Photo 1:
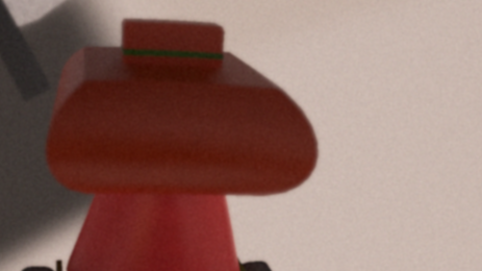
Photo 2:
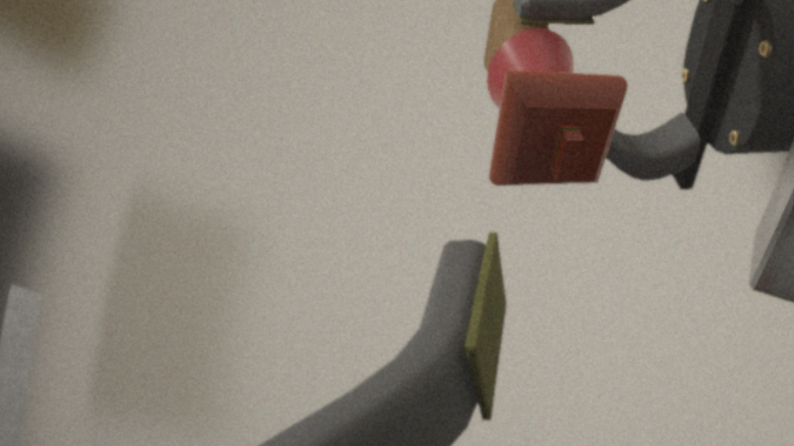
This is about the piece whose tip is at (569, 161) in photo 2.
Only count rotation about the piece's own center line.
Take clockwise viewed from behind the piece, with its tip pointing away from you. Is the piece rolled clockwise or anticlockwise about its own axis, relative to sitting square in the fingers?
Anticlockwise
